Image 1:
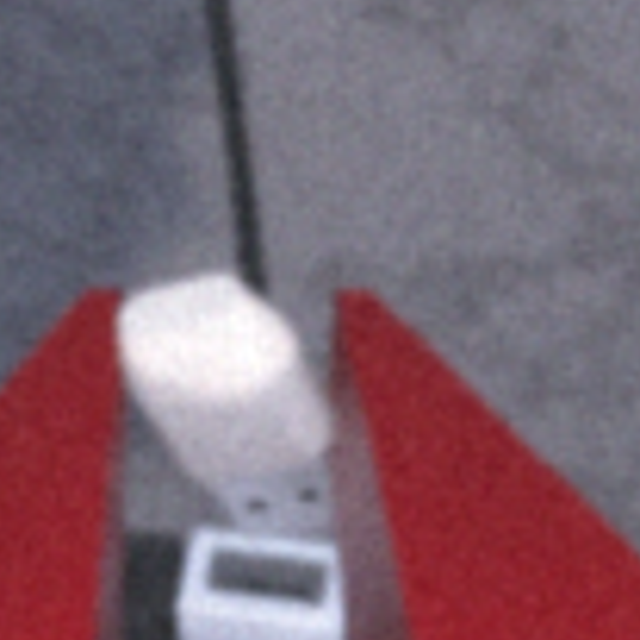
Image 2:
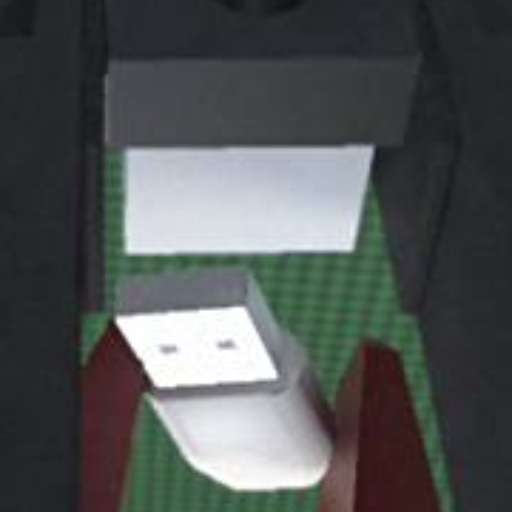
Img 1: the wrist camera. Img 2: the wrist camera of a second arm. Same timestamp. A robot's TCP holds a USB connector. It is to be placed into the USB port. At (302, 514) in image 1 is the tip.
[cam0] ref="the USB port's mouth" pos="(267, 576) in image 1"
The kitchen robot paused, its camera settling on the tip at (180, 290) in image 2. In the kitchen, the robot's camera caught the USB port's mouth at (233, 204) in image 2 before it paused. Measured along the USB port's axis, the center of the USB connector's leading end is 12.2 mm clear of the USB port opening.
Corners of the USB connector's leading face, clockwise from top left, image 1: (248, 507), (359, 484), (359, 521), (246, 544)
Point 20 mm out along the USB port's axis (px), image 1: (262, 469)
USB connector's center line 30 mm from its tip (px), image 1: (186, 322)
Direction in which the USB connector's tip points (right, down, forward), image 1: [0.39, 0.64, 0.66]
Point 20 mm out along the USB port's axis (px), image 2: (219, 344)
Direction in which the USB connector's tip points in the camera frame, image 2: [-0.34, -0.66, -0.67]
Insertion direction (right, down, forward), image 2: [0.00, -0.71, -0.70]
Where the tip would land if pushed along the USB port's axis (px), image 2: (185, 200)
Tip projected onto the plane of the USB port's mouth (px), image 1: (303, 577)
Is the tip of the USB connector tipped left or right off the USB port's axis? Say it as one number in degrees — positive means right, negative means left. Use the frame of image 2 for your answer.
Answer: -20
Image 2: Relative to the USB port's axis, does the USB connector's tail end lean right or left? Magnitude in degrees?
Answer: Right, 20 degrees
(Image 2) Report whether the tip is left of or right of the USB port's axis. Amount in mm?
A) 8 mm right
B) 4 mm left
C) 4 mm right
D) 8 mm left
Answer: B
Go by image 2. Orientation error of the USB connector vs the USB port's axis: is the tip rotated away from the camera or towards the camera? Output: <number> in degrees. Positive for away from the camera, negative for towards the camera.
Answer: -3
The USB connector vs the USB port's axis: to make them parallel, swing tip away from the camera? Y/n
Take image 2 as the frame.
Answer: Yes
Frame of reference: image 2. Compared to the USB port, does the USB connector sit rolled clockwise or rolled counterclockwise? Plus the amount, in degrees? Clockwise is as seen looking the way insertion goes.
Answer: Counterclockwise, 8 degrees
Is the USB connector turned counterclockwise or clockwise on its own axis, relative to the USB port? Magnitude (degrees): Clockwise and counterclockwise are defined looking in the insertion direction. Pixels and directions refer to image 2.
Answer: Counterclockwise, 8 degrees
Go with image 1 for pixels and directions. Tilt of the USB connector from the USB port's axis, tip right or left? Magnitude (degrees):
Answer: Right, 20 degrees
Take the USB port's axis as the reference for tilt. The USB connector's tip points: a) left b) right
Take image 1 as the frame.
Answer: b
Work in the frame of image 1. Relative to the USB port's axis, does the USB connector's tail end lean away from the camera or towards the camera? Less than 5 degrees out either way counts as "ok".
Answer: ok
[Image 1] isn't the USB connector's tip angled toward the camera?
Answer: yes
